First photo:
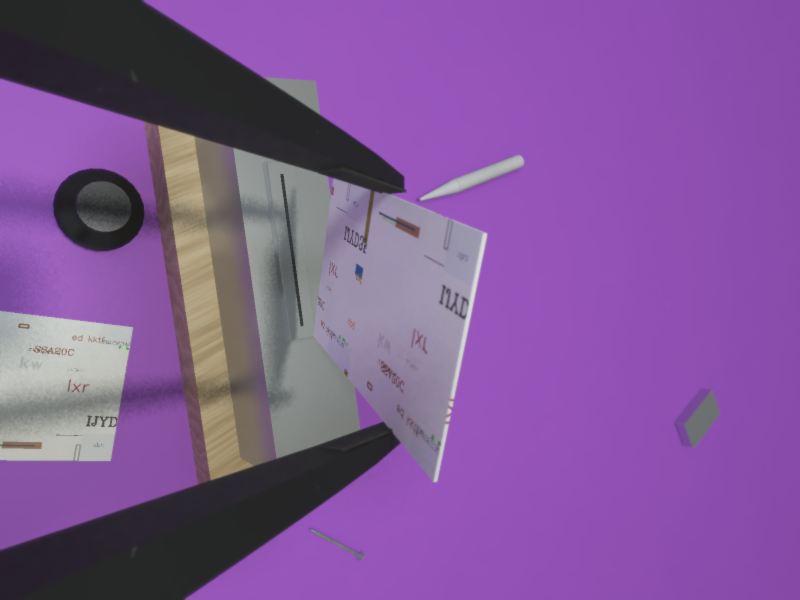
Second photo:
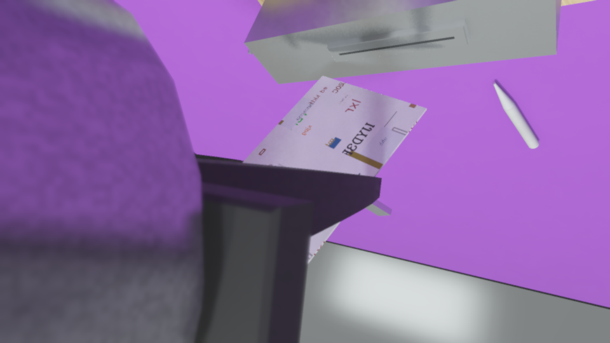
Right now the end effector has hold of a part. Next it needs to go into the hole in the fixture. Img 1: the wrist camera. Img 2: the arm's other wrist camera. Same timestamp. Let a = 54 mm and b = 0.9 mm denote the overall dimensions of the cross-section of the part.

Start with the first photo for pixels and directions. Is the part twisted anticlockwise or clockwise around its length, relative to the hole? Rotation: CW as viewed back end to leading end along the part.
Clockwise
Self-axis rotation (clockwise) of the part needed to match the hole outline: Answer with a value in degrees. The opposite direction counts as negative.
-8
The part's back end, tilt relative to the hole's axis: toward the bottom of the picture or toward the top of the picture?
Down
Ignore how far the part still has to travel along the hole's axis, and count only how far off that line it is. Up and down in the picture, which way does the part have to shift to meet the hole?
Up
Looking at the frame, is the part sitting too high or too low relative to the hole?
Too low
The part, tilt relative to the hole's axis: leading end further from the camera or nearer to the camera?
Further
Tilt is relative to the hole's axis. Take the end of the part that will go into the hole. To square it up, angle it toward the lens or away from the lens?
Toward the lens
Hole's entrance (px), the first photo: x=292, y=250
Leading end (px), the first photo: x=324, y=257
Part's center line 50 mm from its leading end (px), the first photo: x=386, y=307
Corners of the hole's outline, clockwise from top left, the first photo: x=280, y=177, x=283, y=176, x=303, y=323, x=300, y=323
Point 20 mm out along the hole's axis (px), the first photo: x=317, y=246
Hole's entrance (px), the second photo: x=391, y=46
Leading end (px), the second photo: x=370, y=90
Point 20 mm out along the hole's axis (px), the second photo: x=380, y=82
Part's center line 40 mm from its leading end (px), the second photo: x=313, y=157
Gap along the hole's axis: 24.6 mm
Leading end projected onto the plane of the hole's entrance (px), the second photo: x=383, y=47
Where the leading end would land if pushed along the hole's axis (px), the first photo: x=292, y=261
